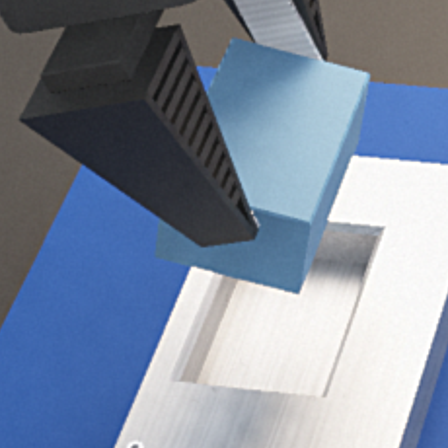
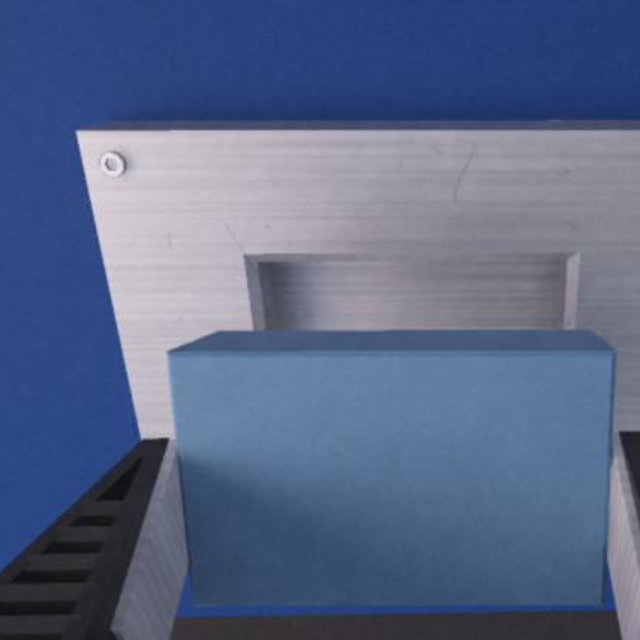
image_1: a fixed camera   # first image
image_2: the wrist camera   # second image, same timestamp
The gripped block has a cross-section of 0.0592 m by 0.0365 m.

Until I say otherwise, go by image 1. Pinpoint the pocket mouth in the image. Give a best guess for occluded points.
[280, 300]

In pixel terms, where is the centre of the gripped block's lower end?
[259, 199]

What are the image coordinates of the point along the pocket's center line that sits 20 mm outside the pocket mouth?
[272, 245]

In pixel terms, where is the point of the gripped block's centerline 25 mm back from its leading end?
[270, 127]

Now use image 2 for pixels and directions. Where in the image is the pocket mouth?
[415, 355]

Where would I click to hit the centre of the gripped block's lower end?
[408, 440]

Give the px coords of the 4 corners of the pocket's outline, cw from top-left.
[255, 264], [568, 262], [558, 436], [276, 439]

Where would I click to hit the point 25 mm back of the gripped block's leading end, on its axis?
[395, 484]

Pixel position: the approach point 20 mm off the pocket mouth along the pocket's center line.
[411, 395]

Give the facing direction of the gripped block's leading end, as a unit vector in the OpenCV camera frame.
[0.00, -0.28, 0.96]

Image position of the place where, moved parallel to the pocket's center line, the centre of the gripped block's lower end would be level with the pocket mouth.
[415, 361]

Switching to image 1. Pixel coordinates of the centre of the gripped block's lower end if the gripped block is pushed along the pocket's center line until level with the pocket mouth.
[276, 300]

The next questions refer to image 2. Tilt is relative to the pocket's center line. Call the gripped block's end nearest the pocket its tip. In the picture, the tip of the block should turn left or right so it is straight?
left

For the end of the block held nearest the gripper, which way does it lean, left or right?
left

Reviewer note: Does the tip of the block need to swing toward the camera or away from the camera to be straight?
The tip needs to swing 12° toward the camera.

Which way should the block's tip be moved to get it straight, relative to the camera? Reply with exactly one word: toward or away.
toward

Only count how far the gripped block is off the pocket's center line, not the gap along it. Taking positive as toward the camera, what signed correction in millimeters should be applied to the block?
+1.3 mm

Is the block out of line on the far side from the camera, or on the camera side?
On the far side from the camera, 1.3 mm.

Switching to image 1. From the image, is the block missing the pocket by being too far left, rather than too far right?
Yes

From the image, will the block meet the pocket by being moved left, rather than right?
No

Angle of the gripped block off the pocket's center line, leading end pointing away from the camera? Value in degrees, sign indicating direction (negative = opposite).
4
